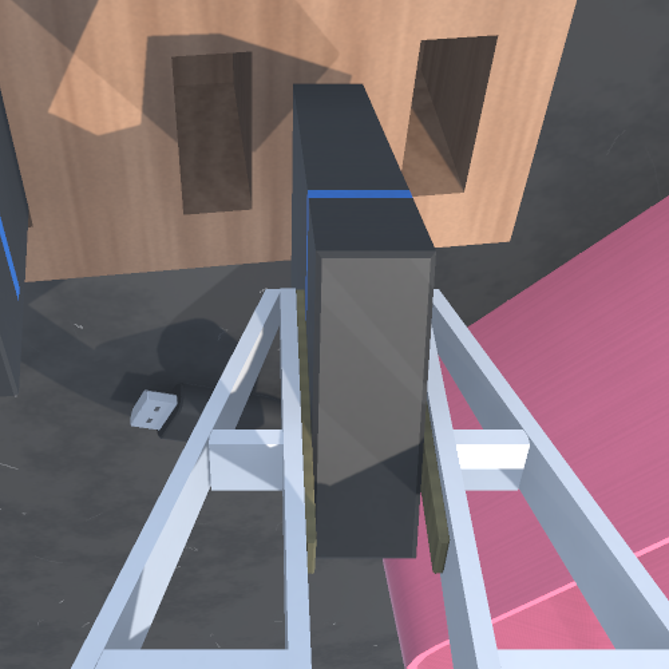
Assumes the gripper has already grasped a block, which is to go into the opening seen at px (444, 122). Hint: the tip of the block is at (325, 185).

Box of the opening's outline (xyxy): [397, 35, 498, 197]
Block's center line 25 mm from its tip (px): (336, 245)
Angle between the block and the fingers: 19°
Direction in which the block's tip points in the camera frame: [0.00, -0.35, 0.94]
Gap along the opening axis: 9.9 mm
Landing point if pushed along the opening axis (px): (315, 141)
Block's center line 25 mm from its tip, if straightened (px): (354, 316)
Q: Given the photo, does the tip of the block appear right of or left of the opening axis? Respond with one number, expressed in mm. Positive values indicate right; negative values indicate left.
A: -20.1
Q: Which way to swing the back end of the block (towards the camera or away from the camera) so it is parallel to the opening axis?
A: Away
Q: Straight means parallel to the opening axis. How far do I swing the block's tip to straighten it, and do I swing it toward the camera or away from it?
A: 28°, toward the camera
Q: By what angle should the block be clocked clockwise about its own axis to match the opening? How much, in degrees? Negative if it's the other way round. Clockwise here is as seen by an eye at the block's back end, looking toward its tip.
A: -1
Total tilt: 28°
